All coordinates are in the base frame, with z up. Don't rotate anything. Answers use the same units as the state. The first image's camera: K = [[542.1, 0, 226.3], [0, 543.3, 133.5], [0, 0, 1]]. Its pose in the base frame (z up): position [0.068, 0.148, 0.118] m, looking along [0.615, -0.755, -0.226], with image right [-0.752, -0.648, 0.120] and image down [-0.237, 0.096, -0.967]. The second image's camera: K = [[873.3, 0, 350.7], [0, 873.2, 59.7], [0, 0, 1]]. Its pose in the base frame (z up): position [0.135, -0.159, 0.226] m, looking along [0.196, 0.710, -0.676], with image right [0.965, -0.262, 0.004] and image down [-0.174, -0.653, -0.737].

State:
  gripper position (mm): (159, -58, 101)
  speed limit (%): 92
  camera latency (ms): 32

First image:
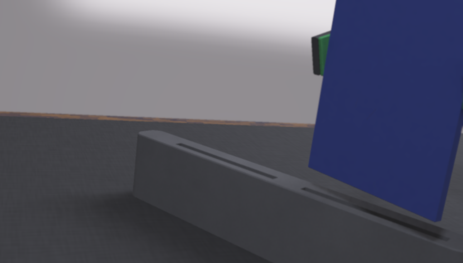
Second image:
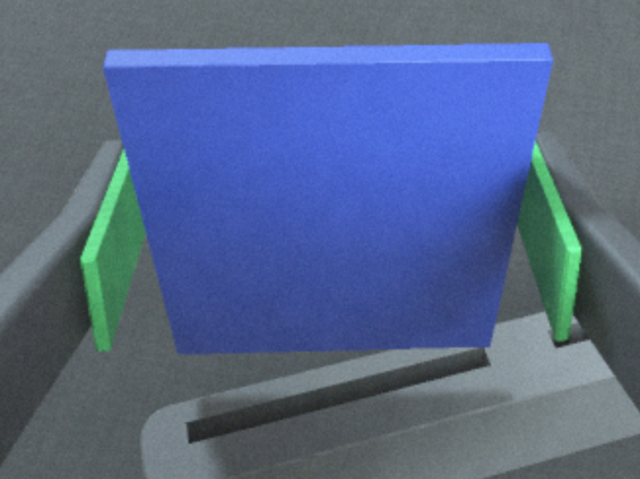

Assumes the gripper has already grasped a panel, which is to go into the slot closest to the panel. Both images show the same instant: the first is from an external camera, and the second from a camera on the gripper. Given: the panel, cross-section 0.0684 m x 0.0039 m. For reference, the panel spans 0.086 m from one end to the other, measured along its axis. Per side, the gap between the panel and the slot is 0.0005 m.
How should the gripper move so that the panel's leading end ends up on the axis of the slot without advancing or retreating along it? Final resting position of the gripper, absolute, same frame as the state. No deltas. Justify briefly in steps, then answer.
Now at (159, -58, 101)
Move by (0, -6, 0)
x: 159 + 0 = 159
y: -58 - 6 = -64
z: 101 + 0 = 101
Answer: (159, -64, 101)
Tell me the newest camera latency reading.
32 ms
